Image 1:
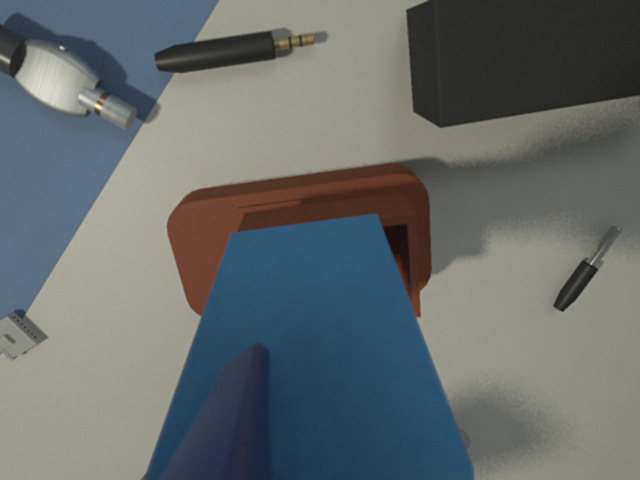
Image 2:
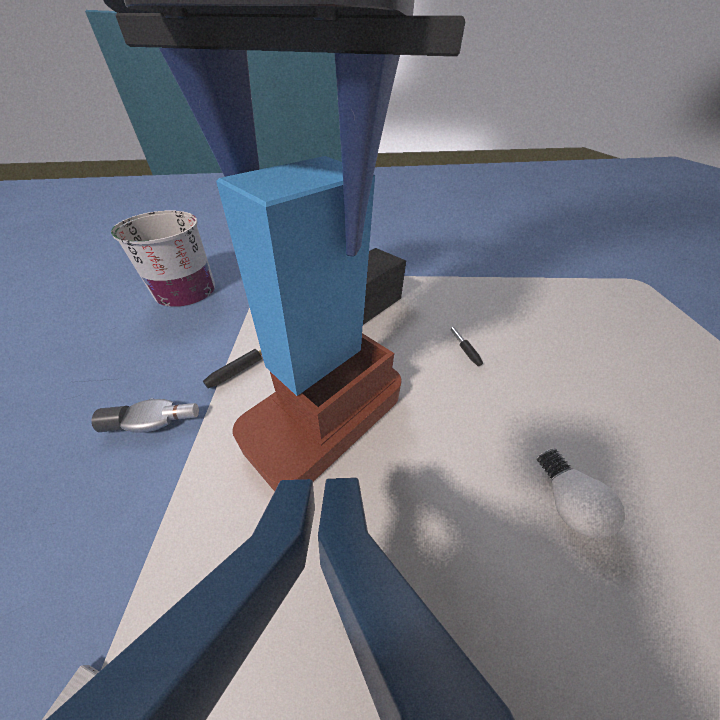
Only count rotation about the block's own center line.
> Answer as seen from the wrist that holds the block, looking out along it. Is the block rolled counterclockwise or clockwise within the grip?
Clockwise
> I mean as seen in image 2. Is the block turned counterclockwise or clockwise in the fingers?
Clockwise
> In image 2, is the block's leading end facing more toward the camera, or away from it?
Away
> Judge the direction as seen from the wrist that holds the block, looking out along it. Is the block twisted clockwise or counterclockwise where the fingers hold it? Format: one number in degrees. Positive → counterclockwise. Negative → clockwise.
-29
